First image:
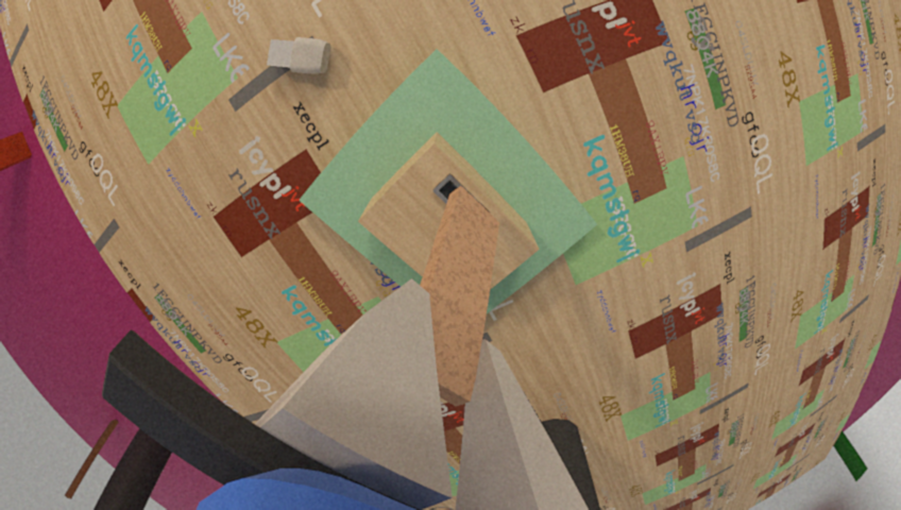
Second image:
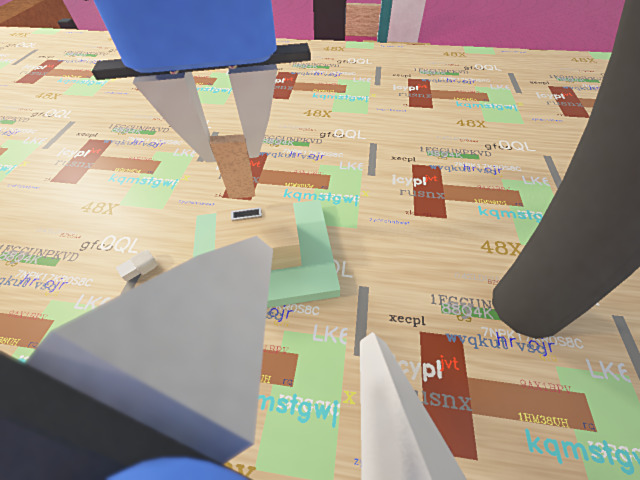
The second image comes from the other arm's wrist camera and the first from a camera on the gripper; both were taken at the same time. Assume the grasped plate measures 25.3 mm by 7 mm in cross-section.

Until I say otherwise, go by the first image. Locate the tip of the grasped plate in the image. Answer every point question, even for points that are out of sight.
(475, 208)

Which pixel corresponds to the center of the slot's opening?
(462, 203)

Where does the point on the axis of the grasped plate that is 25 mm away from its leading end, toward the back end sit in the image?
(467, 244)

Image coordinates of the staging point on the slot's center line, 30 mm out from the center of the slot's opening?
(464, 226)

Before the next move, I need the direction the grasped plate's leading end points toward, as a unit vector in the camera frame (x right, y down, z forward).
[0.18, -0.67, 0.72]

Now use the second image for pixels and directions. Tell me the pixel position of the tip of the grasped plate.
(242, 194)

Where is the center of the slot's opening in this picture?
(246, 213)

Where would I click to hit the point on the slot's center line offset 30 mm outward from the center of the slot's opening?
(240, 192)

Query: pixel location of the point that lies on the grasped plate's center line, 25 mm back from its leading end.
(238, 182)

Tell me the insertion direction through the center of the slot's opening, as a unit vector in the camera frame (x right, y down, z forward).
[0.02, 0.61, 0.79]

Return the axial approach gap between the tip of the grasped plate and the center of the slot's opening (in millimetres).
20

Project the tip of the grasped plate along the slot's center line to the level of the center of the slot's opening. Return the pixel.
(246, 208)

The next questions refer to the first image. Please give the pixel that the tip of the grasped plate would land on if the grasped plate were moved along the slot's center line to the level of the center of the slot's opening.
(472, 194)

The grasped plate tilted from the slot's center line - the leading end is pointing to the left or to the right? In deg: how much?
13° right

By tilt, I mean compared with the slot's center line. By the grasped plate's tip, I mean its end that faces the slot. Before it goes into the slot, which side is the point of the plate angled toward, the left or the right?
It's angled toward the right.

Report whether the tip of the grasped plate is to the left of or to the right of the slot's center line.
Right

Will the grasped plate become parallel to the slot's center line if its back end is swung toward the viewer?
Yes

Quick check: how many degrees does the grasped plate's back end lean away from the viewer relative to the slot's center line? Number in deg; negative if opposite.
14

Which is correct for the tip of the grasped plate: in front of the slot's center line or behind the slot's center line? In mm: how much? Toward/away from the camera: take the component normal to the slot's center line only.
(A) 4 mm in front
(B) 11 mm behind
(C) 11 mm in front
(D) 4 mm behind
A
